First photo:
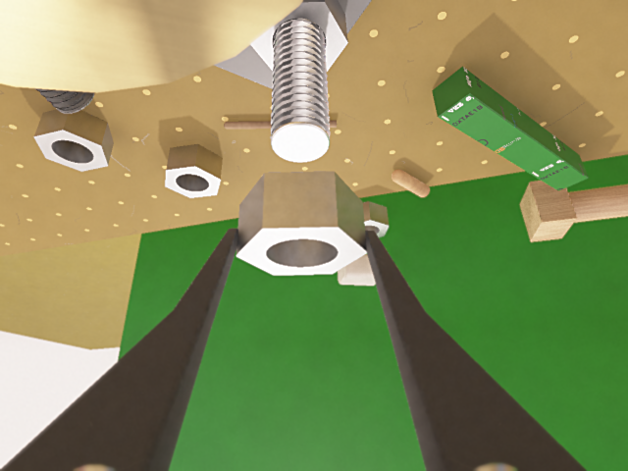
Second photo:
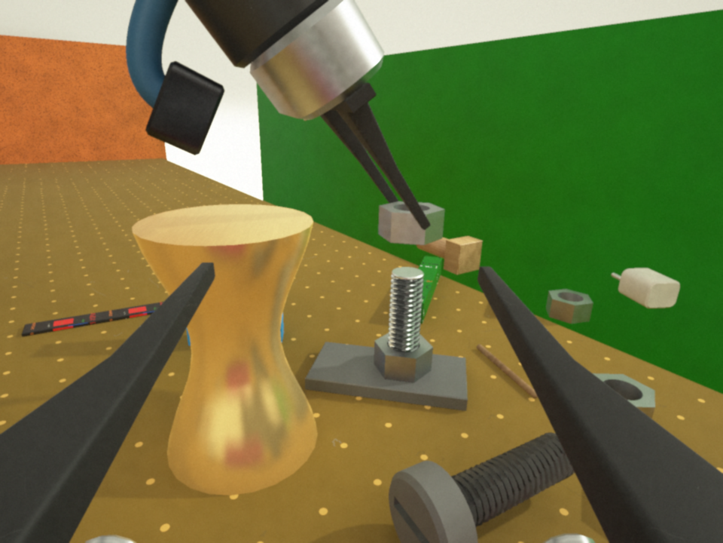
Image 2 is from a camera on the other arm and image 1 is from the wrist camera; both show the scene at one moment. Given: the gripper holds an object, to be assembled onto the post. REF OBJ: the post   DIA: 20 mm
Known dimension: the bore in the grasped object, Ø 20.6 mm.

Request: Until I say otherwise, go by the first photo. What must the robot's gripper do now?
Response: It's lined up and straight, so guide it straight on.
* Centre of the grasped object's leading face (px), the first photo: (301, 202)
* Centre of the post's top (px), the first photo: (300, 144)
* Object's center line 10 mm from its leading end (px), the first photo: (301, 232)
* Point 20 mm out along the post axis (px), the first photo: (301, 197)
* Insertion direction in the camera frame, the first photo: [-0.02, -0.90, 0.44]
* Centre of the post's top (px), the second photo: (407, 271)
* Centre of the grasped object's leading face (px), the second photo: (409, 236)
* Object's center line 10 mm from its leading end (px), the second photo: (410, 219)
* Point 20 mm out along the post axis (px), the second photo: (409, 239)
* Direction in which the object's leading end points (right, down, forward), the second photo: [-0.02, 0.94, 0.34]
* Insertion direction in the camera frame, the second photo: [-0.02, 0.94, 0.34]
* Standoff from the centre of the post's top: 21.7 mm
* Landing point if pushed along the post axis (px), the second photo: (407, 271)
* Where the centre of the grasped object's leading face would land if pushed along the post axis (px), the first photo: (300, 145)
